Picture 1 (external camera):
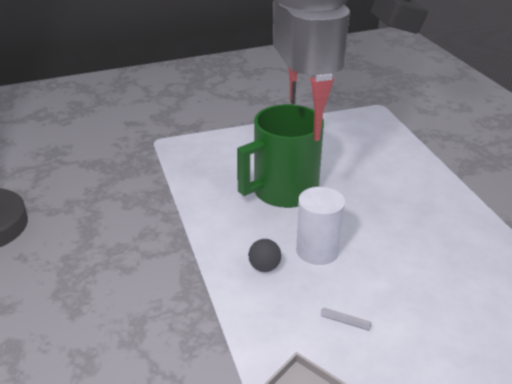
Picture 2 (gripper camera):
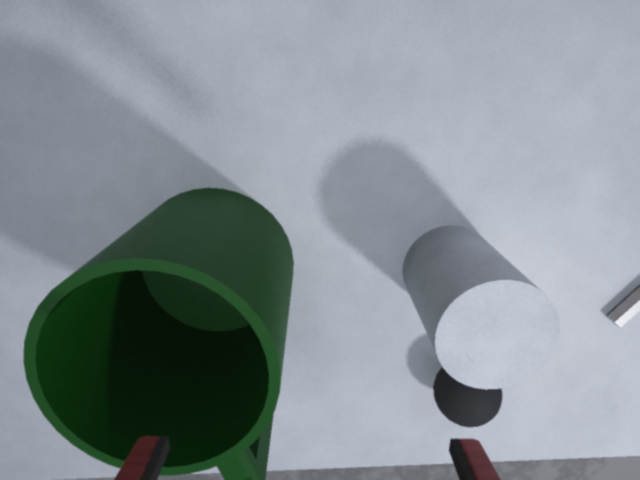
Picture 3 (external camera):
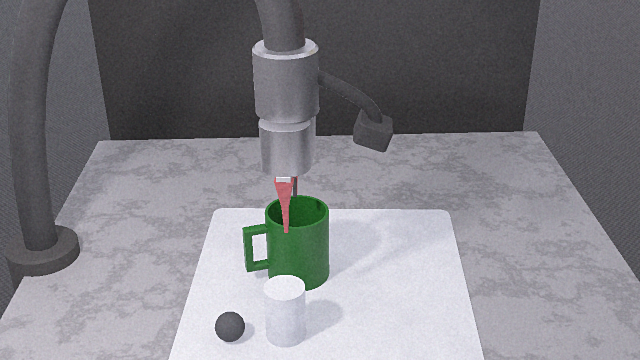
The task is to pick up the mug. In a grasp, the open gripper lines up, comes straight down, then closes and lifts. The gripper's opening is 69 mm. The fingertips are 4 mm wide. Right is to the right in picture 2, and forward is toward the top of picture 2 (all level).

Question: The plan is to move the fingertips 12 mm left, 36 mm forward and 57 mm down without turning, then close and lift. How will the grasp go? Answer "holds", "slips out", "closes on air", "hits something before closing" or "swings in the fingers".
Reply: hits something before closing

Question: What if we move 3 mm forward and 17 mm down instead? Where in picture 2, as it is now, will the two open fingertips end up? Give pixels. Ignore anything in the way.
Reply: [186, 388] and [433, 390]

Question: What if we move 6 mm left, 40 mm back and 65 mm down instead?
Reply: [213, 401] and [381, 402]

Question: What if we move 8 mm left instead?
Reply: [136, 441] and [416, 443]

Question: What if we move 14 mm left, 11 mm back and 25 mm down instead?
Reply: [150, 411] and [377, 413]
